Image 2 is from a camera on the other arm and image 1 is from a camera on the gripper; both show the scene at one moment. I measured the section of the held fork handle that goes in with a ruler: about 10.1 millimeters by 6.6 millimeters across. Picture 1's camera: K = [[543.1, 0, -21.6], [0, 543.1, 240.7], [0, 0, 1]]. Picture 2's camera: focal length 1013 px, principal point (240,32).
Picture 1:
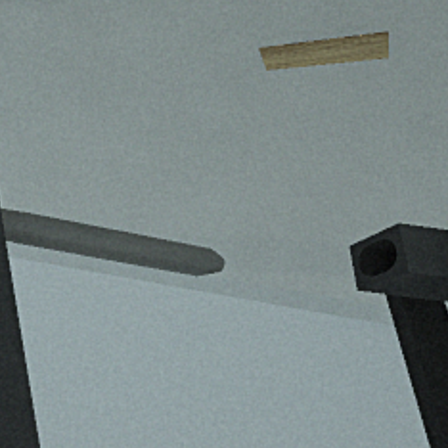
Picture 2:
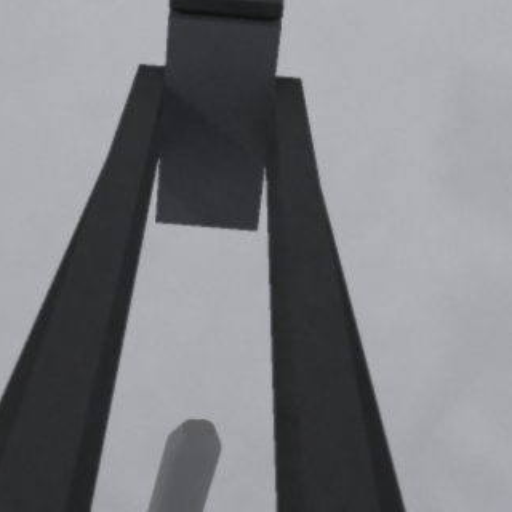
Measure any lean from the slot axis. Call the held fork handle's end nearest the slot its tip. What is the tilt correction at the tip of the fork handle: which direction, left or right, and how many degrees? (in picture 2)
Left, 8°
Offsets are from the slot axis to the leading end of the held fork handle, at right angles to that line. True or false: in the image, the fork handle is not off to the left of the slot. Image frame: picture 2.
True
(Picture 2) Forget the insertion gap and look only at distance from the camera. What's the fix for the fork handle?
Move it away from the camera.
